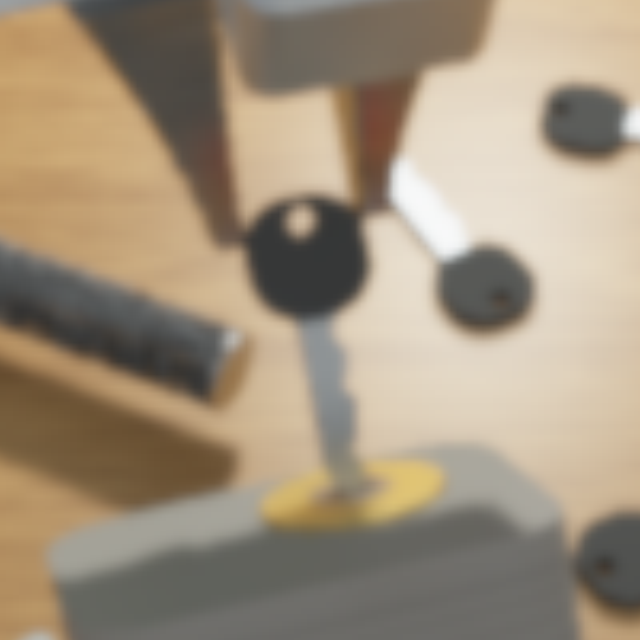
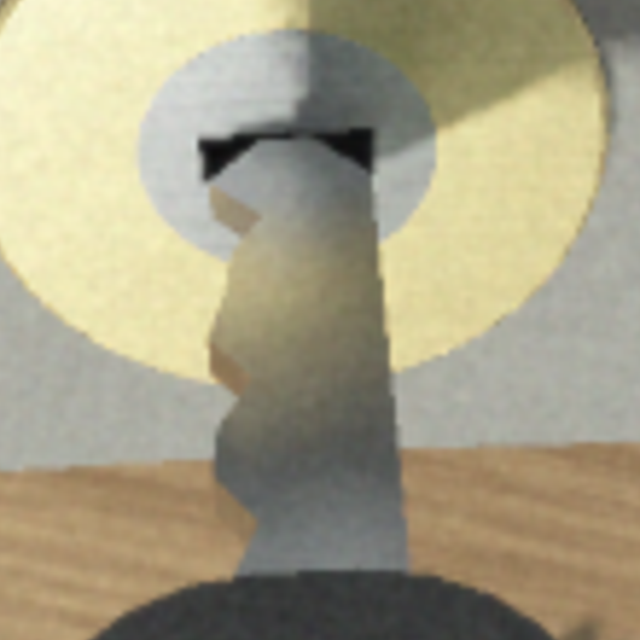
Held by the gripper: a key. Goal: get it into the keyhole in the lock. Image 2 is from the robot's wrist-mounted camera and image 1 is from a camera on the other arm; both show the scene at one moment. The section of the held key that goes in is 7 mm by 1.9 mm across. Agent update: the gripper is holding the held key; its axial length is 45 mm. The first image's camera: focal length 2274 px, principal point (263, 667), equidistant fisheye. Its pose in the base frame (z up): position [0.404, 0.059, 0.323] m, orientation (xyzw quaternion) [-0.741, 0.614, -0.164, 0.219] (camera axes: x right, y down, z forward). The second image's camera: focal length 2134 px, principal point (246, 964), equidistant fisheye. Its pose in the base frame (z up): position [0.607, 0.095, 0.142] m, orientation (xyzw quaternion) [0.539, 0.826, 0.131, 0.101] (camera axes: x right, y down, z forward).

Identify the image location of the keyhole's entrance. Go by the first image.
(351, 489)

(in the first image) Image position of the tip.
(351, 488)

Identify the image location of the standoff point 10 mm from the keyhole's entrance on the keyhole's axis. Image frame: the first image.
(339, 426)

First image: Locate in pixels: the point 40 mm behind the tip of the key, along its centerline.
(302, 230)

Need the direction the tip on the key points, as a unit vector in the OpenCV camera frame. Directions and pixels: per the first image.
[0.19, 0.91, 0.36]

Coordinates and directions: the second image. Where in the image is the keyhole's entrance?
(287, 154)

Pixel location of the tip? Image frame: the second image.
(286, 156)

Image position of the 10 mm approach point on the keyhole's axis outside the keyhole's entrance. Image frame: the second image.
(294, 295)

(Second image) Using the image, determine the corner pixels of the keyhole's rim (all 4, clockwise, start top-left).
(197, 136), (374, 127), (375, 173), (201, 182)

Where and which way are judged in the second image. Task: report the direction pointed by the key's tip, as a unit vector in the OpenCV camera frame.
[-0.02, -0.83, 0.55]

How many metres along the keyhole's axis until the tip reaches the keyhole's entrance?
0.0002 m

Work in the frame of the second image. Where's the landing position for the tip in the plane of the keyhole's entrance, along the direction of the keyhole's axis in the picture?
(286, 154)

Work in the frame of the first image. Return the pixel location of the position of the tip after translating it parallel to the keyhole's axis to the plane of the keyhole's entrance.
(351, 489)
